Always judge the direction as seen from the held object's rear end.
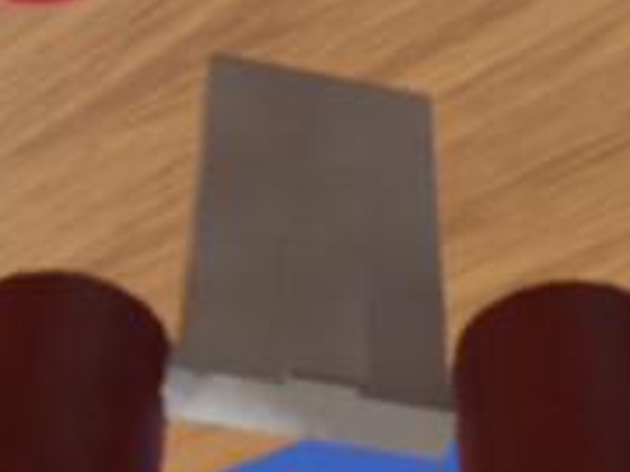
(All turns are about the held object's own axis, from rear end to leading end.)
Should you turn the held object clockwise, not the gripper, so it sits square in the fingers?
No
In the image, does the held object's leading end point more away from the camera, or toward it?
Away
